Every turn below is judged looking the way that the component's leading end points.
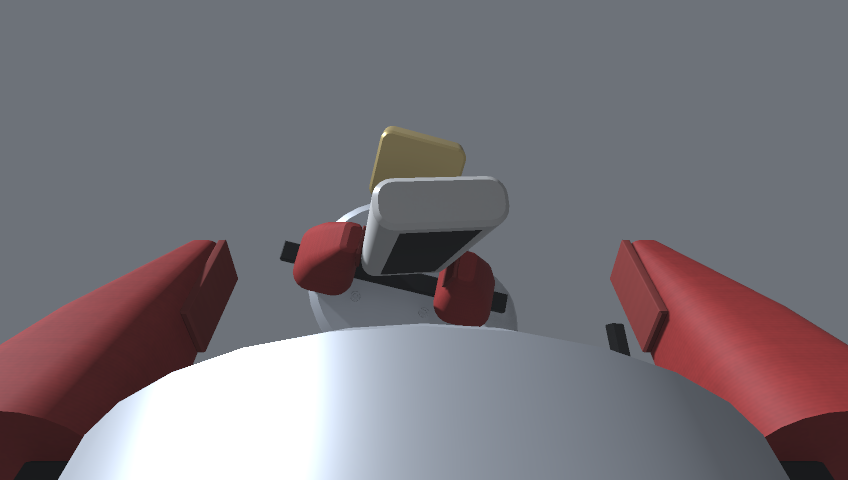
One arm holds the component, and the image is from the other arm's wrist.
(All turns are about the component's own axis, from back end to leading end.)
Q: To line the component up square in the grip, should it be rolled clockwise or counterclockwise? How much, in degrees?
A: Counterclockwise, 17°
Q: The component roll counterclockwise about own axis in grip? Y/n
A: No
